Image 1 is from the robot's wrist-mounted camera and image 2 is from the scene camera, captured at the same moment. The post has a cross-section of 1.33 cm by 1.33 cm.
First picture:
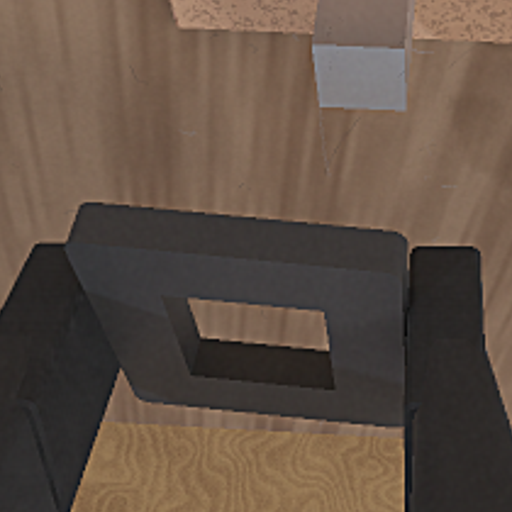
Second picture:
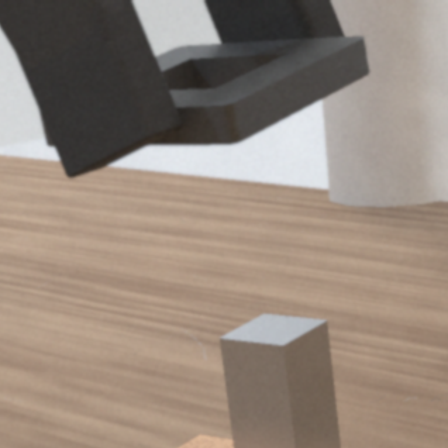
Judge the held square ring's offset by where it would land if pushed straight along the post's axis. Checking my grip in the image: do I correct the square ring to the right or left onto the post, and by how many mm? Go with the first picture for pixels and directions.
Right, 9.2 mm

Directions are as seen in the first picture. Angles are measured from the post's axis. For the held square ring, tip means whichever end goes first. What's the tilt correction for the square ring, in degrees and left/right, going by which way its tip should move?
4° left

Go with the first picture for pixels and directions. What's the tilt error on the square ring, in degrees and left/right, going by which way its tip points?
4° right
